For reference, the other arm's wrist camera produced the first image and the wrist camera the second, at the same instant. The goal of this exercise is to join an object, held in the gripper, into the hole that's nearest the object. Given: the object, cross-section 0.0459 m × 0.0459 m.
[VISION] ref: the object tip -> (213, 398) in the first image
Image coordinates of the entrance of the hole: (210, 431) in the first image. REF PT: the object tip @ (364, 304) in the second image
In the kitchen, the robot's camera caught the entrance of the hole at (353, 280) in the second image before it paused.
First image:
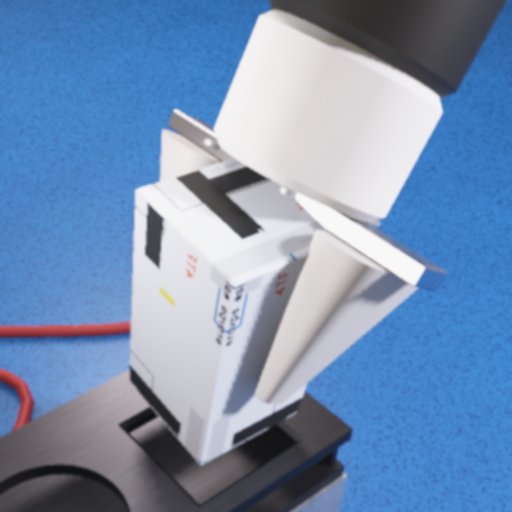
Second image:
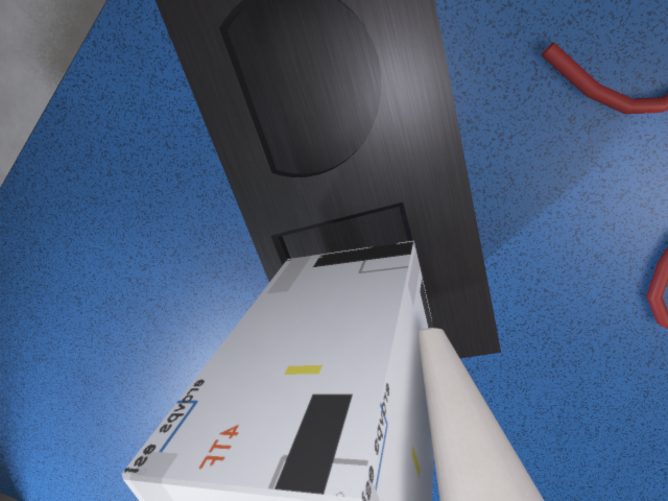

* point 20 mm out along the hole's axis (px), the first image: (209, 395)
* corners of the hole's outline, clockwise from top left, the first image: (124, 424), (219, 371), (297, 438), (199, 501)
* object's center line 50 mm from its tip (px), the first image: (231, 298)
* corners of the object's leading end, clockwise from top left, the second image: (290, 259), (412, 241), (437, 349), (325, 354)
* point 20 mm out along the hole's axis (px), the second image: (347, 306)
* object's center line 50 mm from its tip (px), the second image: (324, 418)
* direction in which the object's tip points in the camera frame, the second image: [0.27, -0.46, 0.85]
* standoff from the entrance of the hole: 12.2 mm
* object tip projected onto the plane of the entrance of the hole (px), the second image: (366, 288)
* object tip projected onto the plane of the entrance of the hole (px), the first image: (213, 419)
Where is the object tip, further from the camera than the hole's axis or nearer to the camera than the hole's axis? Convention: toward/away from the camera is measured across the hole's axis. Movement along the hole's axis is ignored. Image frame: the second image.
further
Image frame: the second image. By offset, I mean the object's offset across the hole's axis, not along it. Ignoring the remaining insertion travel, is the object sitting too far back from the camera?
Yes.
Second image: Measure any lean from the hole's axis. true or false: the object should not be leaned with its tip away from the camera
false
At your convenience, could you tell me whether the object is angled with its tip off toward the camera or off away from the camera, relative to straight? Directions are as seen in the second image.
Toward
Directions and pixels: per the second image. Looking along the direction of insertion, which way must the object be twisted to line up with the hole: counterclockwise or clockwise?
counterclockwise
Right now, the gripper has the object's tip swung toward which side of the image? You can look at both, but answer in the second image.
Right
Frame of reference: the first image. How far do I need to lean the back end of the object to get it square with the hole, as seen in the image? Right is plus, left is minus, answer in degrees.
-7.2°
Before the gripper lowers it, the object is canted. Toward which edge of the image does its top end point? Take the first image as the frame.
Right
